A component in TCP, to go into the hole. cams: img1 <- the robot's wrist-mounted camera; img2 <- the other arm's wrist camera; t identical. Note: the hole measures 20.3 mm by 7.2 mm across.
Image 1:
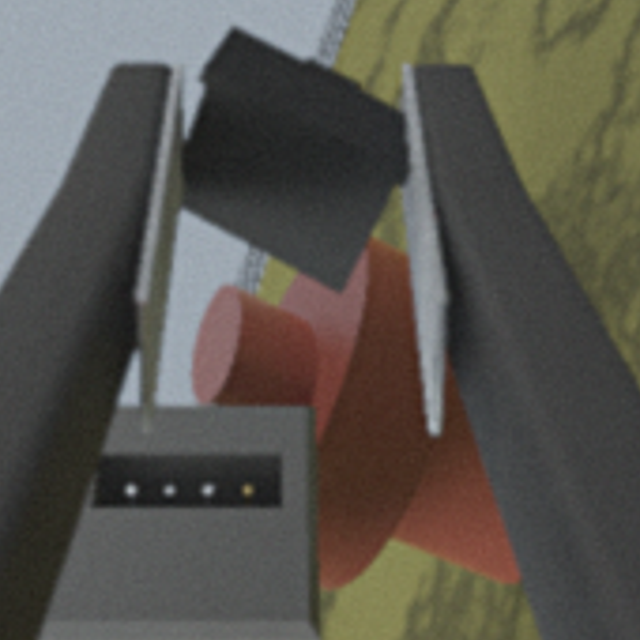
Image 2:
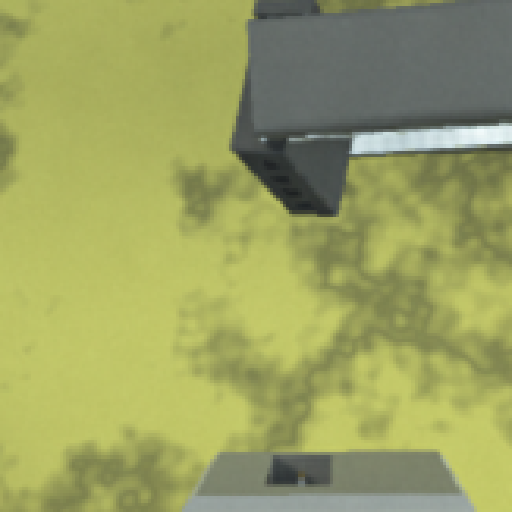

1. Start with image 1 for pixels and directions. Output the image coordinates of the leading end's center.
(263, 225)

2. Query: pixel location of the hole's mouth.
(188, 480)

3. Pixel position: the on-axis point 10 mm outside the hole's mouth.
(186, 409)

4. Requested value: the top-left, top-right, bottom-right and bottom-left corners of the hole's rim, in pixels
(98, 453), (283, 453), (282, 508), (90, 507)

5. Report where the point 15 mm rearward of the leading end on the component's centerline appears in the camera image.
(307, 124)

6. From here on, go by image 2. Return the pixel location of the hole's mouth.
(300, 469)

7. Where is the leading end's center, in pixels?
(286, 186)

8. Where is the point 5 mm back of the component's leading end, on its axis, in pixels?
(294, 147)

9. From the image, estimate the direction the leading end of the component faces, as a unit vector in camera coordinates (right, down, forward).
[-0.18, 0.96, -0.21]

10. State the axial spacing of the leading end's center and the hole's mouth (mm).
33 mm

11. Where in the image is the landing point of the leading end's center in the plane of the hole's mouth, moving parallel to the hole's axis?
(289, 457)

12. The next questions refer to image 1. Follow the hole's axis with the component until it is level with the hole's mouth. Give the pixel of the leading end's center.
(264, 468)

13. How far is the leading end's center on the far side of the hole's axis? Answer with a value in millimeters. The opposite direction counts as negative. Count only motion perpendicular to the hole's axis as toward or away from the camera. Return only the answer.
+1

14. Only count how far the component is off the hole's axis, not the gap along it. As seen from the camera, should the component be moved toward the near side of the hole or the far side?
near

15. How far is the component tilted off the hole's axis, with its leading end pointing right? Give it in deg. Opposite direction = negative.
-16

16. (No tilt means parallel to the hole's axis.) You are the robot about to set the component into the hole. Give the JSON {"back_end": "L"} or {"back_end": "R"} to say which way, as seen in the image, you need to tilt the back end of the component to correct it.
{"back_end": "L"}

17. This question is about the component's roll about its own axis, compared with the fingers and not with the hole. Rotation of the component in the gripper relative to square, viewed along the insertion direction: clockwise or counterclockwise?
Clockwise

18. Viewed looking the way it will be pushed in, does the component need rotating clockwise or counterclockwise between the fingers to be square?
counterclockwise

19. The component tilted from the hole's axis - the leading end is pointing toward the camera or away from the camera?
away

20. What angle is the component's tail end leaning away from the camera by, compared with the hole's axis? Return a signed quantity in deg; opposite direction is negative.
-12

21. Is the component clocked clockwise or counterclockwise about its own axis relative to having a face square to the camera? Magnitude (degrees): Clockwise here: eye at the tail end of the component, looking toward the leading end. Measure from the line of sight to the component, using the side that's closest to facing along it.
clockwise, 5 degrees

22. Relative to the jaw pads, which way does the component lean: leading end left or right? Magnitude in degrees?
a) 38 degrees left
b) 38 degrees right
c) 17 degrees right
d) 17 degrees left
d

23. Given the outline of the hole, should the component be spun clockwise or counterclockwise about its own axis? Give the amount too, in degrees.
counterclockwise, 20 degrees

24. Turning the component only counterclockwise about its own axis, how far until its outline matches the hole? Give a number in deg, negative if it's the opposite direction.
+20

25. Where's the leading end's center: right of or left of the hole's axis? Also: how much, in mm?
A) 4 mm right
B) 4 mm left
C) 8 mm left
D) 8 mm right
D

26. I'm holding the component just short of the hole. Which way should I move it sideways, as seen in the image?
Left.

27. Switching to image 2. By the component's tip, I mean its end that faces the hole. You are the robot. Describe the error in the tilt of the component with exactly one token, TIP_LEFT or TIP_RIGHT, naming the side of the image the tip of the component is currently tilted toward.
TIP_LEFT

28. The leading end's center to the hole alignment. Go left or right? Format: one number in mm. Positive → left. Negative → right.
-1
